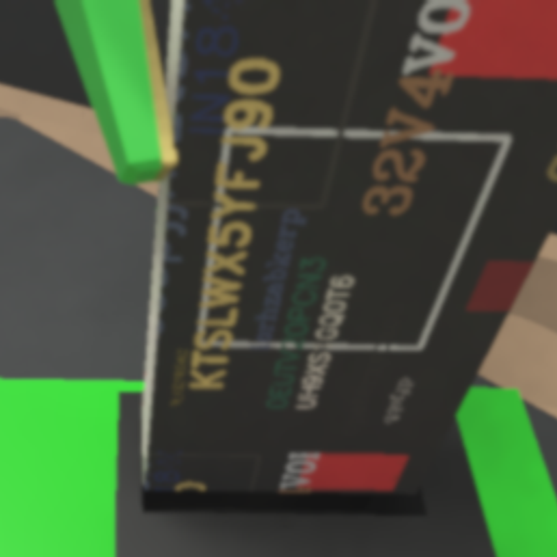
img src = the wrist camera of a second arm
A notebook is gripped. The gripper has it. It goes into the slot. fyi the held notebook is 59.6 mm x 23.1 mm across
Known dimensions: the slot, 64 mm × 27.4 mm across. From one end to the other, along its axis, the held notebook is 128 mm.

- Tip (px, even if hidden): (274,454)
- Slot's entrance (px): (279,465)
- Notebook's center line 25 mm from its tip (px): (295,376)
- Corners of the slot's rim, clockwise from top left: (140,418), (405,422), (427,516), (142,512)
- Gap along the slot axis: 5.0 mm
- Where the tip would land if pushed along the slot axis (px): (270,467)

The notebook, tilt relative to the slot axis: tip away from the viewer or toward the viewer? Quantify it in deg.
0.1 degrees toward

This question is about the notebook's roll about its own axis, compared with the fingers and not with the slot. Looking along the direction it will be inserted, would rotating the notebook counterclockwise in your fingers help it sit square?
Yes

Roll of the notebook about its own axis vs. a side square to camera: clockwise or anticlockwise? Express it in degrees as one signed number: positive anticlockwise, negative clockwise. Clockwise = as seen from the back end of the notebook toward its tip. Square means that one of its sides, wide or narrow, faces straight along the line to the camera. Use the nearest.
17.4
